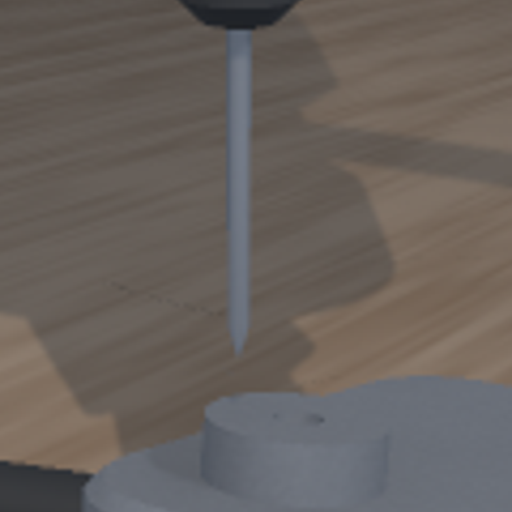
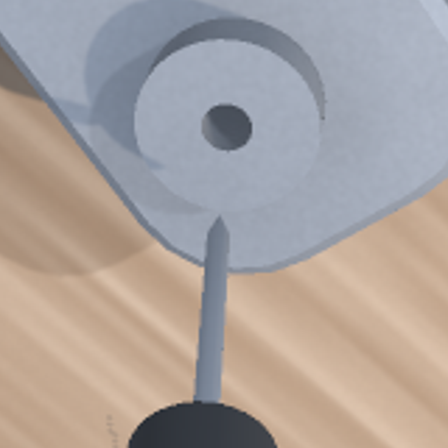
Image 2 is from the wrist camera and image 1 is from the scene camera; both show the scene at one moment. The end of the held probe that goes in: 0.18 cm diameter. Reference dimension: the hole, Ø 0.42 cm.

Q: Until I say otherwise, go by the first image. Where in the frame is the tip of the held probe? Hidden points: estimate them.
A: (238, 355)

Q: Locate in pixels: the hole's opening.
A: (298, 418)

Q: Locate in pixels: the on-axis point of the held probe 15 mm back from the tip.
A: (238, 176)

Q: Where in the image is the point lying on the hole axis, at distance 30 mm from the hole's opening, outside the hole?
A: (329, 49)

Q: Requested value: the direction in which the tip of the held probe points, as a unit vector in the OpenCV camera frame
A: [-0.01, 0.89, 0.46]

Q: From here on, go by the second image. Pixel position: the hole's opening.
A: (226, 127)

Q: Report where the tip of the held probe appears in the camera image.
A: (219, 217)

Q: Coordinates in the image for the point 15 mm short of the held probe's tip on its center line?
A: (211, 328)

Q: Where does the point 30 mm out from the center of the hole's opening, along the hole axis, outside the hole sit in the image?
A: (169, 308)

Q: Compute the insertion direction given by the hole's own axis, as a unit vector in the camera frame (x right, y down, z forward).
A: [0.15, -0.45, 0.88]

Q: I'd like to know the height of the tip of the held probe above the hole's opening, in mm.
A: 5.4

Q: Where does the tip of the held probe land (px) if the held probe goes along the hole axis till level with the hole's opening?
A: (227, 188)

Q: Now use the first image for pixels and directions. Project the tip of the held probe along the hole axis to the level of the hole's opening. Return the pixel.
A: (233, 419)

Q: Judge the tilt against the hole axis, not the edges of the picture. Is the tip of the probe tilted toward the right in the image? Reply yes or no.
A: yes

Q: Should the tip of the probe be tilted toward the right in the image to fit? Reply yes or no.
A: no

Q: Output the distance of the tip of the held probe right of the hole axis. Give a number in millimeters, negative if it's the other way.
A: -5.3

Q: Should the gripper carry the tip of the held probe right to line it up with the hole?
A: yes

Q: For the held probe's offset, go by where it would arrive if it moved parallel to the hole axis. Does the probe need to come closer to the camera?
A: No.

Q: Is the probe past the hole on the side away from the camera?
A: No

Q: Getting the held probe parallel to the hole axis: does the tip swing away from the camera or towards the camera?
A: towards

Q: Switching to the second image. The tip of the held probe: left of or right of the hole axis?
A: right

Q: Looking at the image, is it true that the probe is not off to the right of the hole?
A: No
